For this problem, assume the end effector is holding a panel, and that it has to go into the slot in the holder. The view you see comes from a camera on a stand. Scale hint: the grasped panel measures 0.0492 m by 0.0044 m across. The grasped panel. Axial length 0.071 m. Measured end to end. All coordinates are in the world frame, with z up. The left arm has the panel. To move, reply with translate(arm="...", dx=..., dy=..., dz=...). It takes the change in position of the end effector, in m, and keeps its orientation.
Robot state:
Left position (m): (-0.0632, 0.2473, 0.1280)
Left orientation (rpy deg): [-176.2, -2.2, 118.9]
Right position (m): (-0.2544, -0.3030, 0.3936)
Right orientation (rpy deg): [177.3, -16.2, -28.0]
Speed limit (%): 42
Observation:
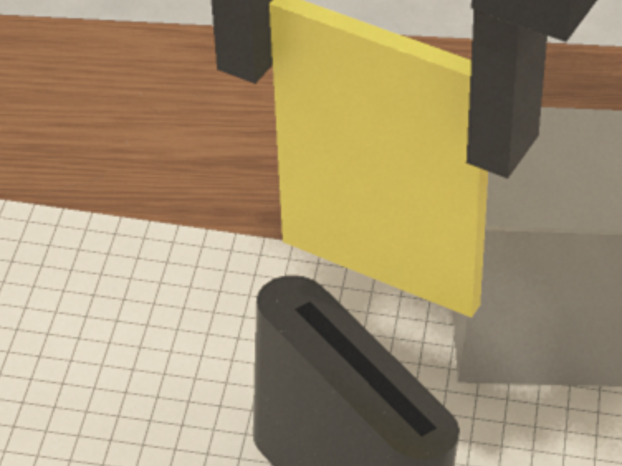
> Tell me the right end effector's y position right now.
-0.3030
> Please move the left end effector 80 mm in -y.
translate(arm="left", dx=0.0000, dy=-0.0800, dz=0.0000)
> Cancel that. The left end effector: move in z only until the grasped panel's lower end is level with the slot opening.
translate(arm="left", dx=0.0000, dy=0.0000, dz=-0.0242)
